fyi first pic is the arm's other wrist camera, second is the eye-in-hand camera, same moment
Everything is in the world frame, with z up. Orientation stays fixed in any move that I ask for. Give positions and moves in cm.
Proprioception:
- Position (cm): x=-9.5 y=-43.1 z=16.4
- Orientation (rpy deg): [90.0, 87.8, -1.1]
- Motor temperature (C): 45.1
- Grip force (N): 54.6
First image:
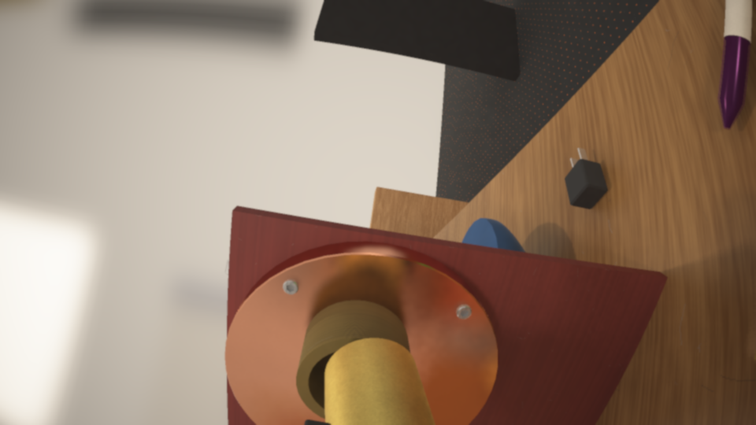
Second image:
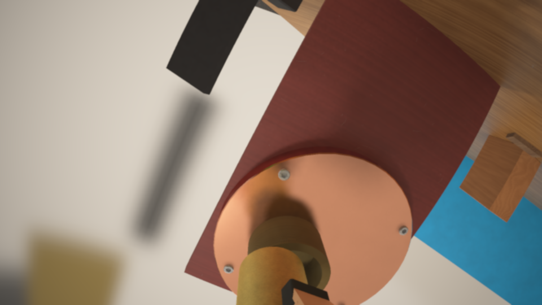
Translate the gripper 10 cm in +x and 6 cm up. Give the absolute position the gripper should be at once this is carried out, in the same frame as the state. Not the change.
x=0.5 y=-43.1 z=22.4
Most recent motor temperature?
45.1 C
